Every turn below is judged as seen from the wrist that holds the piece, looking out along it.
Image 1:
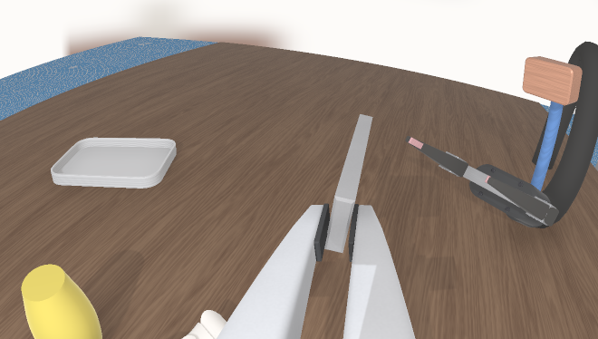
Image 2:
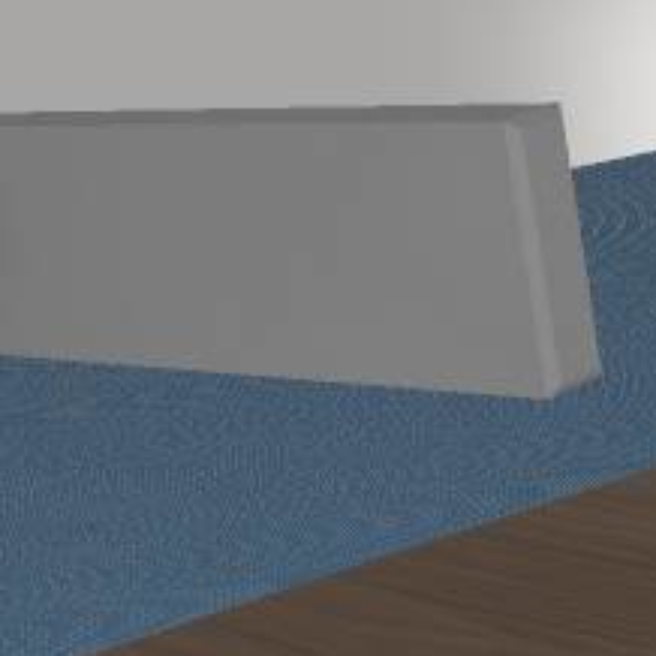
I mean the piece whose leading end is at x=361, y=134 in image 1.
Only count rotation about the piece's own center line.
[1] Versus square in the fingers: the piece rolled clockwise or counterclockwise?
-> Clockwise
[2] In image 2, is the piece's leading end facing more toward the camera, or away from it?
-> Toward
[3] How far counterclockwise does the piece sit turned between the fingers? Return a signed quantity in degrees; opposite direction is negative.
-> -14
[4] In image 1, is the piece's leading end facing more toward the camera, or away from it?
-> Away
